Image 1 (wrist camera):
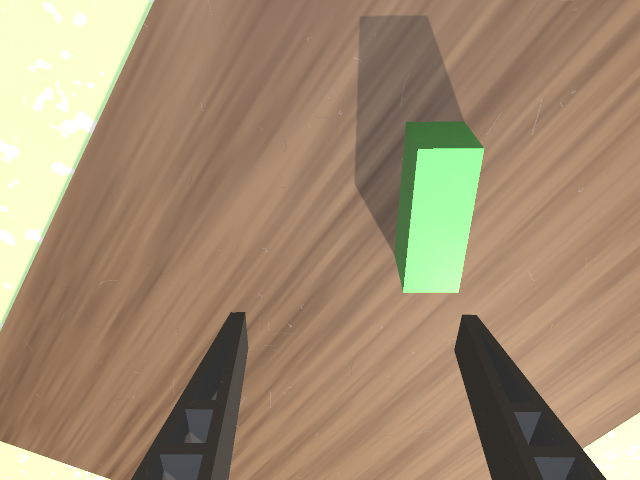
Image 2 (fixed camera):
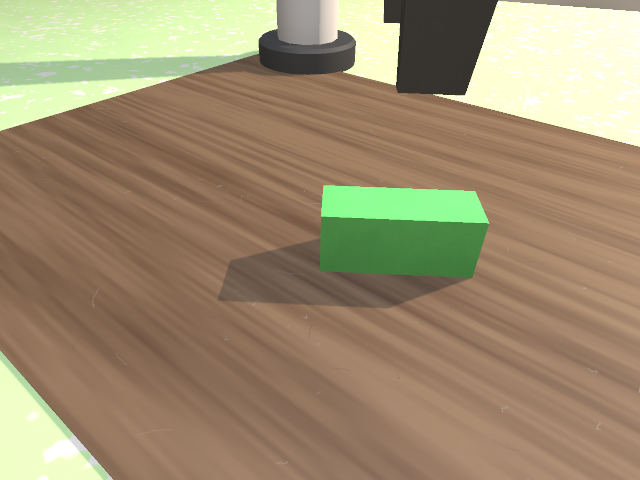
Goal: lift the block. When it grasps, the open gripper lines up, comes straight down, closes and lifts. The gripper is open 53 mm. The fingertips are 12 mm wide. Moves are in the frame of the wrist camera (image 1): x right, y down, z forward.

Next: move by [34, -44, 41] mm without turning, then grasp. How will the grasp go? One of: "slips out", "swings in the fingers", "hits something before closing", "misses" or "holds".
misses

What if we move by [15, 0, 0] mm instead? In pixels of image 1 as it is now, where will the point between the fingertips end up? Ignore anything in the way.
[413, 331]
